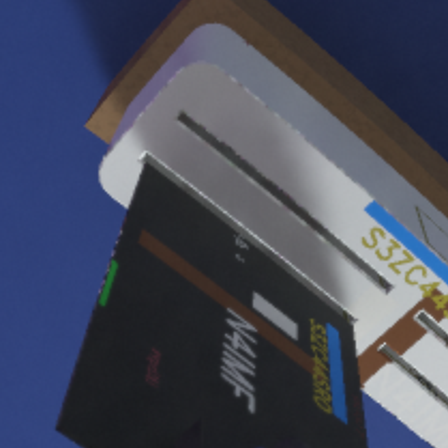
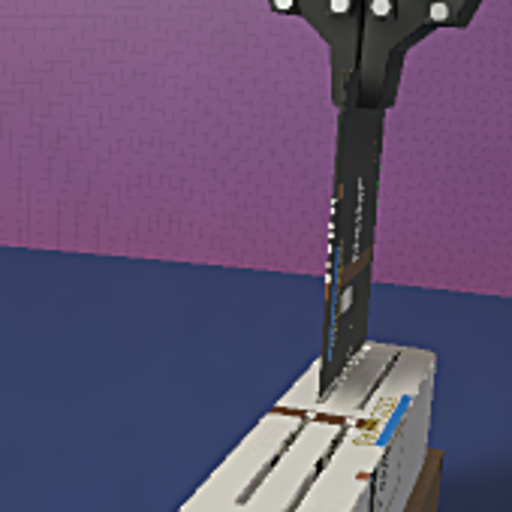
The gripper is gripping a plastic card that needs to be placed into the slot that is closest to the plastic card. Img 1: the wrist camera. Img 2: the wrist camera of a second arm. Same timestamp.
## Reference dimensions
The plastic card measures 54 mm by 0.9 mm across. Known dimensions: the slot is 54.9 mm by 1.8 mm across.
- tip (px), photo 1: (253, 246)
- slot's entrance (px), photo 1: (252, 241)
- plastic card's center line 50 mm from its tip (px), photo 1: (245, 385)
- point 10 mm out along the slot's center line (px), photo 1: (251, 263)
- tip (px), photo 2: (344, 367)
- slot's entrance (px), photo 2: (344, 372)
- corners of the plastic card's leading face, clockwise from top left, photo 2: (362, 343), (365, 343), (322, 395), (319, 395)
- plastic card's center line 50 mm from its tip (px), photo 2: (357, 197)
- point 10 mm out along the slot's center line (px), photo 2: (347, 339)
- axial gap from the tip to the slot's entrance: 1.6 mm
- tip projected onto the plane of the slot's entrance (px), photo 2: (343, 372)
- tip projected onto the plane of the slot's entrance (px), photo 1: (253, 243)

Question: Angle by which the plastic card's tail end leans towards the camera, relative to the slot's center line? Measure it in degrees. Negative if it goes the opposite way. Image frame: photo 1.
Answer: 0
